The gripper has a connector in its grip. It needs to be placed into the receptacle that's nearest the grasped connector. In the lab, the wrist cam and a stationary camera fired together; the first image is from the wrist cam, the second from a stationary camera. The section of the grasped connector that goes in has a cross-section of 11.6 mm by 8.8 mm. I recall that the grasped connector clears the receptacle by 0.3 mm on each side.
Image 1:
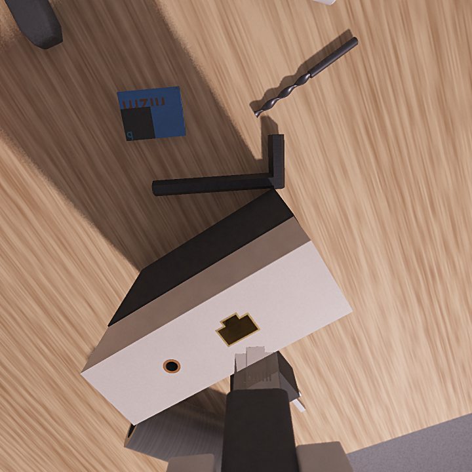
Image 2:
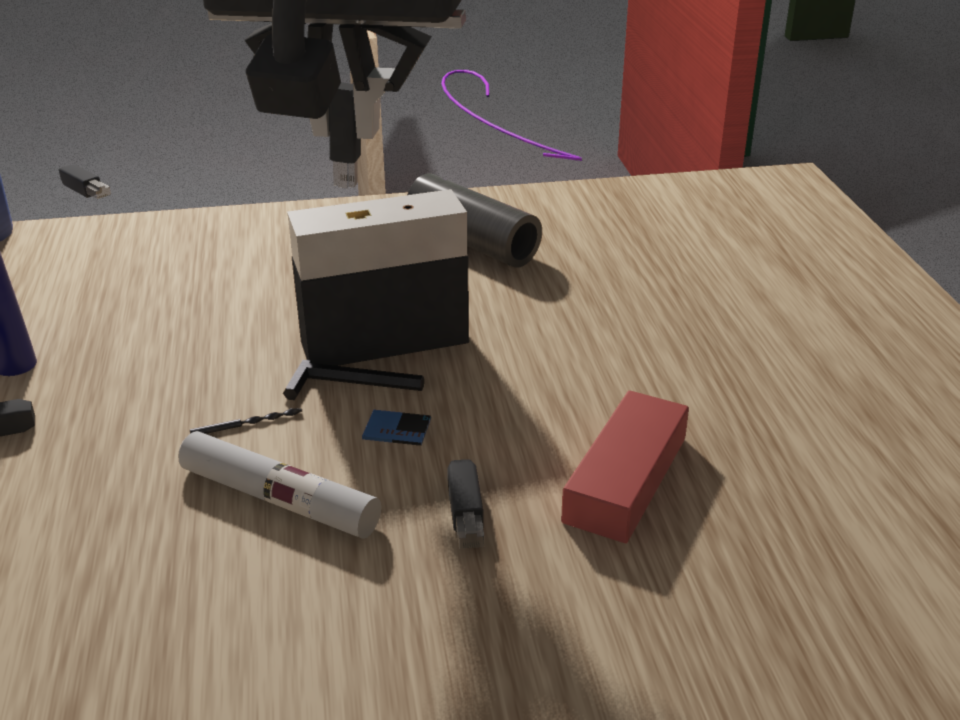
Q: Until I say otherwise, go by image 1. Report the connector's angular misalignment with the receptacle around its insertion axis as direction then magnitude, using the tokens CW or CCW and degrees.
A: CW 27
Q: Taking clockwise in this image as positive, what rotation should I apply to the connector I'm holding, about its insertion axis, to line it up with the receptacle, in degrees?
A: -27°
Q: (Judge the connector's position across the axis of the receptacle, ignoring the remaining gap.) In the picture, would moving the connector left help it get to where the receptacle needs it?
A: Yes
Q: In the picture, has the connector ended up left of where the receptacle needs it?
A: No
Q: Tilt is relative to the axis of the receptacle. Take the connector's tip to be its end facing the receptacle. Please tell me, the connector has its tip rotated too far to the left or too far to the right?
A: Too far to the right.
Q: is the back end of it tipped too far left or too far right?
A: left
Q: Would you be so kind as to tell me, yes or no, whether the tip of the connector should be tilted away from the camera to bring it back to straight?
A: Yes
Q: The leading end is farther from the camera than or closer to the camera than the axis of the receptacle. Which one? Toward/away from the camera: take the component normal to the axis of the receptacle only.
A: Closer
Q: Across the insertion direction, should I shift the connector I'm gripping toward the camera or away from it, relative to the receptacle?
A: I should shift it away from the camera.
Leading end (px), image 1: x=256, y=361
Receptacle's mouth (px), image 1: x=237, y=330
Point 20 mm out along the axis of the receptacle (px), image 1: x=239, y=374
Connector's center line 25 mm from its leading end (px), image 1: x=260, y=452
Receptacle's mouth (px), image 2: x=358, y=214
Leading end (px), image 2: x=345, y=184
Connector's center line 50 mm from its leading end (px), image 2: x=345, y=93
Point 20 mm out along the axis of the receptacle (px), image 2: x=355, y=180
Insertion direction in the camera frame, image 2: [0.00, 0.83, 0.55]
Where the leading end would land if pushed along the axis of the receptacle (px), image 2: x=347, y=215
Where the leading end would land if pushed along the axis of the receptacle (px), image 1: x=251, y=321
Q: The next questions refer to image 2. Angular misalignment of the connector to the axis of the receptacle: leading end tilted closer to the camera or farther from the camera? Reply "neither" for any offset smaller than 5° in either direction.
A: neither
